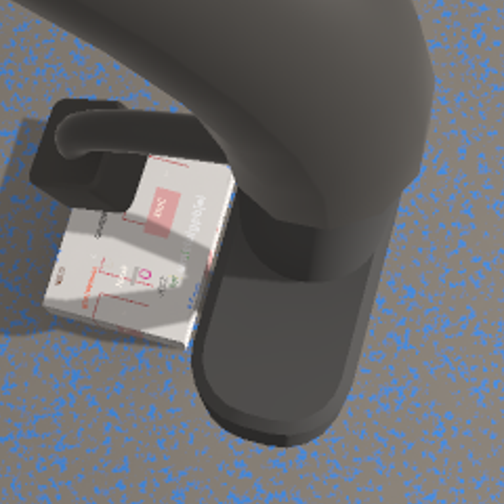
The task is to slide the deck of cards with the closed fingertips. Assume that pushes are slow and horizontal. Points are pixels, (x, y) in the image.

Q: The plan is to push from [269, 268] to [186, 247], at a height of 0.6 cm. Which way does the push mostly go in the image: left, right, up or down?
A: left

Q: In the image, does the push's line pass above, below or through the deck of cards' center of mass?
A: Through it

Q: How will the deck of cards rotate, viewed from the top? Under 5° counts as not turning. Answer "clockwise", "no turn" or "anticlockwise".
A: no turn
